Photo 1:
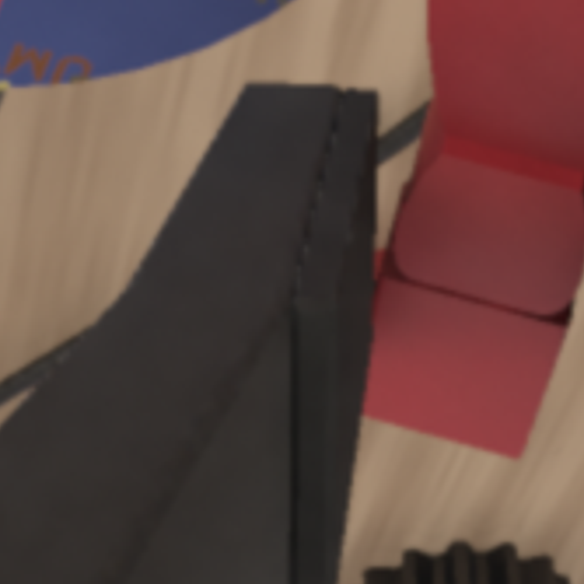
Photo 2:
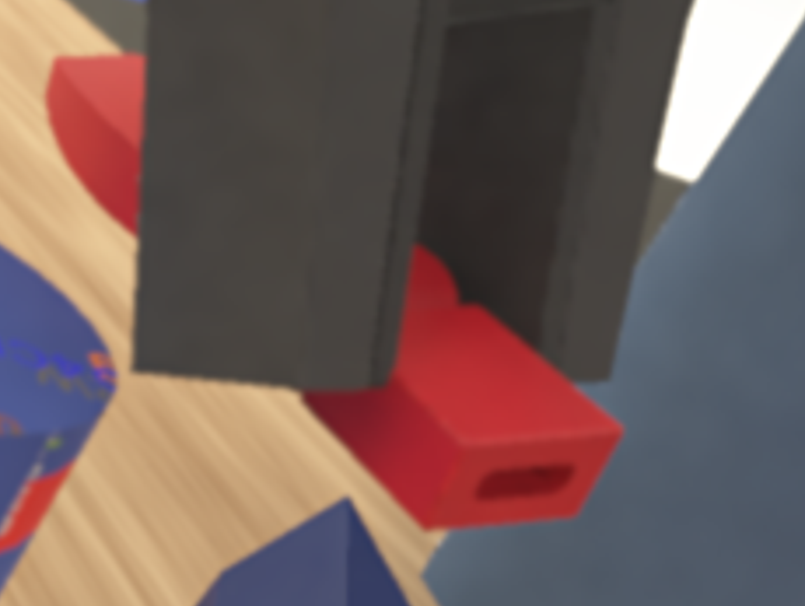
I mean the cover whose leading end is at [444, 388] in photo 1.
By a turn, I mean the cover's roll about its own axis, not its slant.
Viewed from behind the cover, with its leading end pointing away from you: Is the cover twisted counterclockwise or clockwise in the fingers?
Clockwise

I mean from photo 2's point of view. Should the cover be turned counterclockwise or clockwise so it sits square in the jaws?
Clockwise
